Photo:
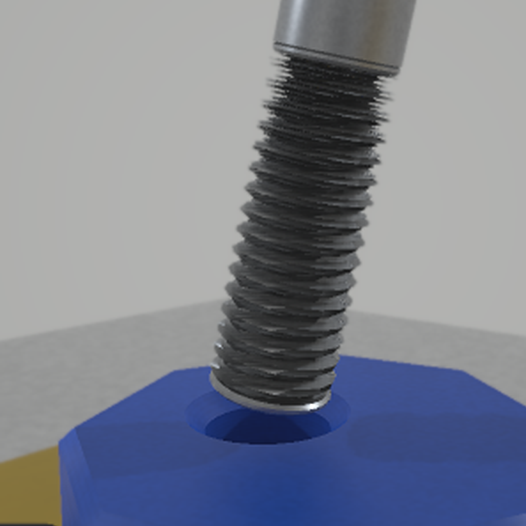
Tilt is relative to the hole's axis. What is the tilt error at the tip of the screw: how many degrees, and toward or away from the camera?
3° away from the camera
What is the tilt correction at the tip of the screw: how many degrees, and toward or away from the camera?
3° toward the camera
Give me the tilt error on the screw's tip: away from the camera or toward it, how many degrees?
Away from the camera, 3°
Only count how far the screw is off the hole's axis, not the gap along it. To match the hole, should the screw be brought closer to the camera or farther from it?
Farther
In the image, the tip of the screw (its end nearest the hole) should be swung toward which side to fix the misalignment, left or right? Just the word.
right
